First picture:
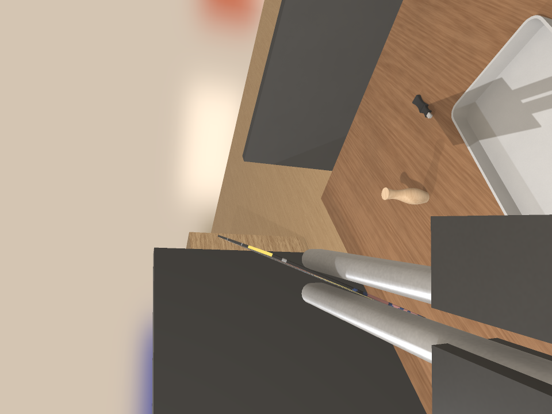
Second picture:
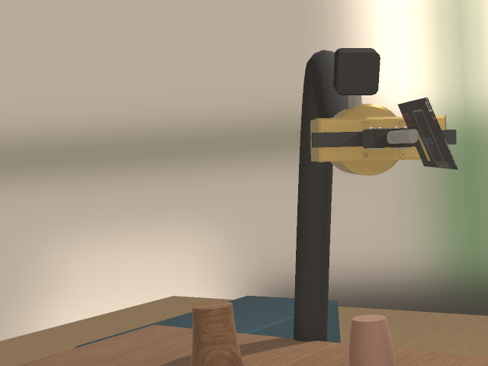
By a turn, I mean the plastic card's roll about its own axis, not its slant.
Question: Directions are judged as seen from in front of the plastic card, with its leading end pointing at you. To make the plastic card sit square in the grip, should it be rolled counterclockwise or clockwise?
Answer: Clockwise

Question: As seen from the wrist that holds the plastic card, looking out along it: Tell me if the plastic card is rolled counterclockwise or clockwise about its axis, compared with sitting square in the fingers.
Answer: Clockwise

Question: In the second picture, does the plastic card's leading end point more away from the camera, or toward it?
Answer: Toward

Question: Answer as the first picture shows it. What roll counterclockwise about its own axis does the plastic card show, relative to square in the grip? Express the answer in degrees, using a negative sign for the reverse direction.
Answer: -23

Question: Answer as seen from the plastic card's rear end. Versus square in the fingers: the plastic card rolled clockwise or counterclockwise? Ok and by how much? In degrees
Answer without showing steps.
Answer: 23° clockwise
